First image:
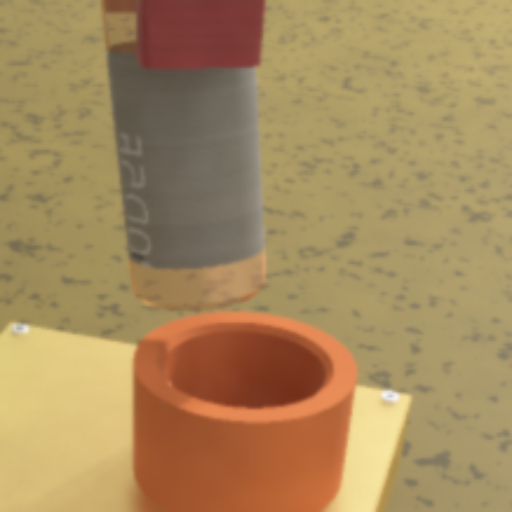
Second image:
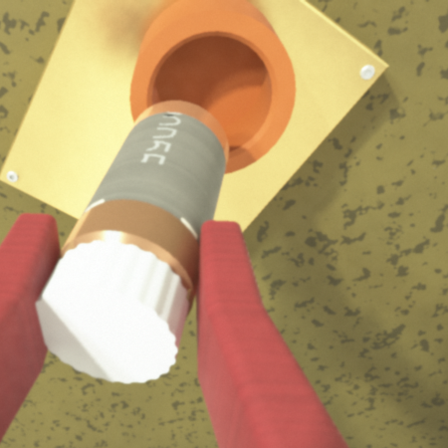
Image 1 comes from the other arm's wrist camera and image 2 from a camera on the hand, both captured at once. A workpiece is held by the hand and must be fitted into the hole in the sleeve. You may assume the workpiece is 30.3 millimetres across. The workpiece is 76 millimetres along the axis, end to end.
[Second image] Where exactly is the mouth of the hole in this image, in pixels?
(211,102)
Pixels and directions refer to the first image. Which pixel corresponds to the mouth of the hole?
(245,362)
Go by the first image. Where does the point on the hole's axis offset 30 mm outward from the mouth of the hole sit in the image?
(254,236)
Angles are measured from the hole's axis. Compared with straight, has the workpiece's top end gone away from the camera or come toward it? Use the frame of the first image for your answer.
Away
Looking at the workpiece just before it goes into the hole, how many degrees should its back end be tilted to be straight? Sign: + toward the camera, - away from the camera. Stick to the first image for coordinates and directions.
+8.7°
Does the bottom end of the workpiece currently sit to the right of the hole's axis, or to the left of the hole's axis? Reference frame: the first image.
left
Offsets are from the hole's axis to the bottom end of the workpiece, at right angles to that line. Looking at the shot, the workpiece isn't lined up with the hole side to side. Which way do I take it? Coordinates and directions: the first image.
Right
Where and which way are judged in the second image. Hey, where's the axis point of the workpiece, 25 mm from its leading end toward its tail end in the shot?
(161,191)
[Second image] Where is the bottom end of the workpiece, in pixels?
(179,146)
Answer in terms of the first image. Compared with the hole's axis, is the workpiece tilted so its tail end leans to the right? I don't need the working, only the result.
no
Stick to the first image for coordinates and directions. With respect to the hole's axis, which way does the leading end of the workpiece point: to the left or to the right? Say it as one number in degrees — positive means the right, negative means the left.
7.1
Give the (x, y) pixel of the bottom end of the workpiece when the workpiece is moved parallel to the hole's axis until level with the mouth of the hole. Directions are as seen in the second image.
(180,128)
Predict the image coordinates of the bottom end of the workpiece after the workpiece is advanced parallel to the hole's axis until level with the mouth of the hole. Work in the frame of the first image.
(197,346)
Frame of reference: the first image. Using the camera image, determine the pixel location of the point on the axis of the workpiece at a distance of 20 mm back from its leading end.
(192,201)
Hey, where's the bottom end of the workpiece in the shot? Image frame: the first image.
(199,293)
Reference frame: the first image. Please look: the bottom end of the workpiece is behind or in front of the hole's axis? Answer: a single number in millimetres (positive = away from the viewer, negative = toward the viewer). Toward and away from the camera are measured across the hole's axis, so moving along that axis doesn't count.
6.7
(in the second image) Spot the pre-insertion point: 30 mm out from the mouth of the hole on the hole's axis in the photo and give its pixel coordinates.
(216,142)
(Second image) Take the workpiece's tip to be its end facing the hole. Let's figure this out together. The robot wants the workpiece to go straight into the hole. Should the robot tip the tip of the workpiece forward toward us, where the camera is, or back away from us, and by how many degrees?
Back away from us, 3.4 degrees.
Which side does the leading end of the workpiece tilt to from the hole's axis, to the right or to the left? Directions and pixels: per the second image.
right
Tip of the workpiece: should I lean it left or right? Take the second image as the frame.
Left.
